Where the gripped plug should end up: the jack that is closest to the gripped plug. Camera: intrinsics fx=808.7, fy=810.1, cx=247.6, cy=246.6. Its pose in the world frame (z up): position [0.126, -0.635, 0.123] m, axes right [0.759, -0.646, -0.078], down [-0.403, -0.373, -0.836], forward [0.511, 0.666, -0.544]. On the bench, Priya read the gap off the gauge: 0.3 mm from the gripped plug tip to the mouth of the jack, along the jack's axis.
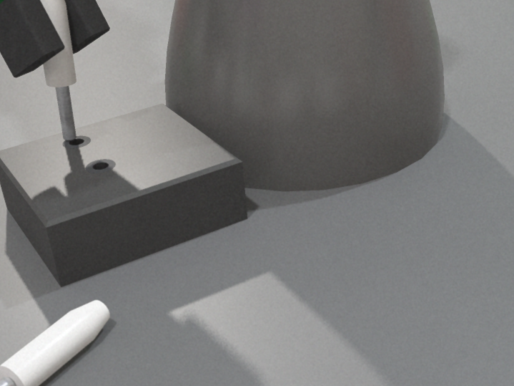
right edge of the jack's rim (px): (84, 140)

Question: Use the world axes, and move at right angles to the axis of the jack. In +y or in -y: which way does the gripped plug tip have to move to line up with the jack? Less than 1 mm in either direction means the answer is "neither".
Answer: -y
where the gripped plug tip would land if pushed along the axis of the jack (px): (70, 140)

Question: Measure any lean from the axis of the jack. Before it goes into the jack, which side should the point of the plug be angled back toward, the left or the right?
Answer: It should be angled back toward the right.

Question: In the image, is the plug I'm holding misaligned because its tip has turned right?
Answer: No
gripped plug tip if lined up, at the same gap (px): (76, 141)
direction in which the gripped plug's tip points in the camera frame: [0.03, 0.87, 0.50]
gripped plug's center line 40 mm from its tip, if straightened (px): (41, 8)

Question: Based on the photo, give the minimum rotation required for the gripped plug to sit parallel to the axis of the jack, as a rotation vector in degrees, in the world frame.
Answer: [1, -4, 0]
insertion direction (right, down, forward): [0.08, 0.84, 0.54]
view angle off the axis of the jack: 66°

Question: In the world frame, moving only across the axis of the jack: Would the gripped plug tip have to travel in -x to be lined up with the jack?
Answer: no
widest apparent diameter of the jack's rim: 15 px
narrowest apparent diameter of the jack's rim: 6 px

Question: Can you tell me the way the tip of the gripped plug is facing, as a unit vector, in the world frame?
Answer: [-0.07, -0.01, -1.00]

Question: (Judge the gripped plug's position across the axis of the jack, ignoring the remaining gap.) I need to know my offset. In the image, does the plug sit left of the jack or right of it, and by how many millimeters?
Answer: Left of it, 1.8 mm

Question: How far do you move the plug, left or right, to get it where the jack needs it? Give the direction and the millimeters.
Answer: 1.8 mm right

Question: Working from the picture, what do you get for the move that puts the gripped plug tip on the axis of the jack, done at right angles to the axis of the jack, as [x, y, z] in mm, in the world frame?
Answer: [0.6, -2.8, 0.0]
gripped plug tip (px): (70, 139)
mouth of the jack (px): (76, 142)
